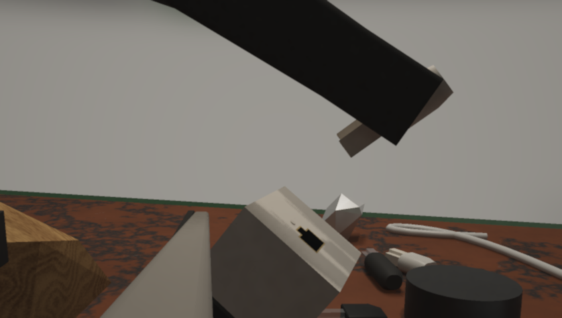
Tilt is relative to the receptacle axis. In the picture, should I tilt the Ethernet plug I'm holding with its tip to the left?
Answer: No
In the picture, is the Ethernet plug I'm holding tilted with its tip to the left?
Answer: Yes
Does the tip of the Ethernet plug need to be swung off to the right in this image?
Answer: Yes.
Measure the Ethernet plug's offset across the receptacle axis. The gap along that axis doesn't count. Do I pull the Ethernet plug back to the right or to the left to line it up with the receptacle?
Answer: right
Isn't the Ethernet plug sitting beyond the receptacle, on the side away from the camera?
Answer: Yes
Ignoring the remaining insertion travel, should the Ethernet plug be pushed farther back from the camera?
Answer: No.
